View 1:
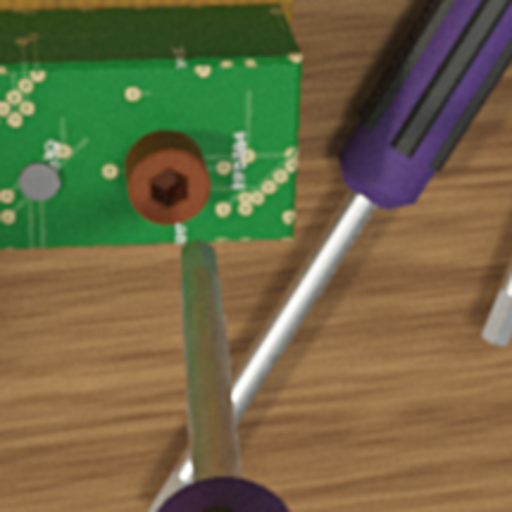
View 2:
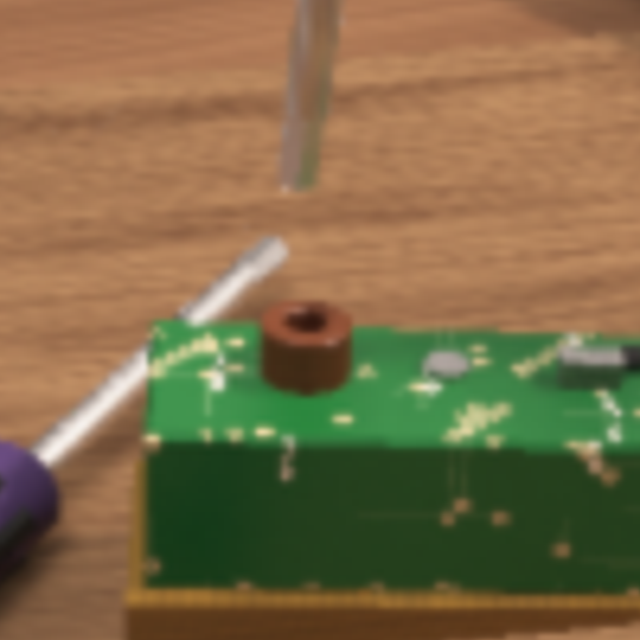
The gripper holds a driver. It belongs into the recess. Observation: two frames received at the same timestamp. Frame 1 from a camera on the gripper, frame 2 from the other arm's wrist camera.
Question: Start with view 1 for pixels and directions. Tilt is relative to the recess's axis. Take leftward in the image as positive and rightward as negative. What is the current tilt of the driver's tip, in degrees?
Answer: -4°
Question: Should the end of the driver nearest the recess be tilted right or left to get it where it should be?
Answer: left
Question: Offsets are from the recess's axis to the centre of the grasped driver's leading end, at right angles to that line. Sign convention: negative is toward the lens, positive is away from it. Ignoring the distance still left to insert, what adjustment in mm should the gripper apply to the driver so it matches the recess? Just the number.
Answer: -1.9
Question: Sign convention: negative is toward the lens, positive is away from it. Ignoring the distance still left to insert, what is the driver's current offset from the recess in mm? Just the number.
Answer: 1.9
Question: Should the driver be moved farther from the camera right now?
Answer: No
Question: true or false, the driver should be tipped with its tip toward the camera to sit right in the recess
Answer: true
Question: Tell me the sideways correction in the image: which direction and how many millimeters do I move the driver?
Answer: Left, 1.5 mm
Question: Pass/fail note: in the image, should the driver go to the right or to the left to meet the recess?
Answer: To the left
